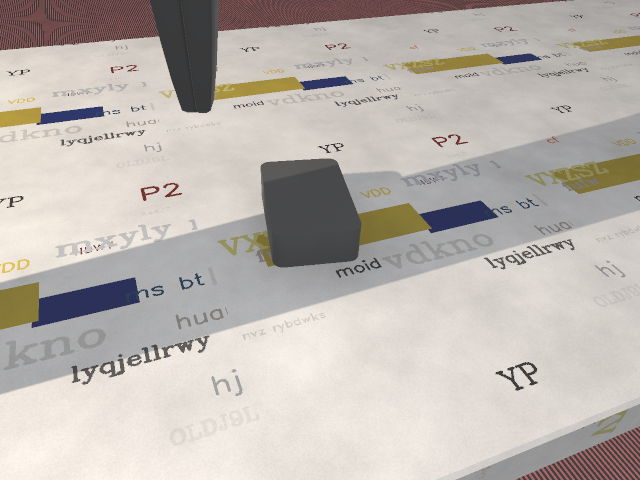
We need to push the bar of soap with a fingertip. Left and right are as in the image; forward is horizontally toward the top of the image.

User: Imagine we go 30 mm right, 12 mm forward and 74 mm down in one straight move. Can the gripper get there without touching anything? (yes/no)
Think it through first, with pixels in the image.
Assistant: Path of the gripper's tip: [198, 108] to [267, 219]
Height above the table: 84 mm to 10 mm
After 68 mm, a finger hits the bar of soap at [265, 198].
Answer: no
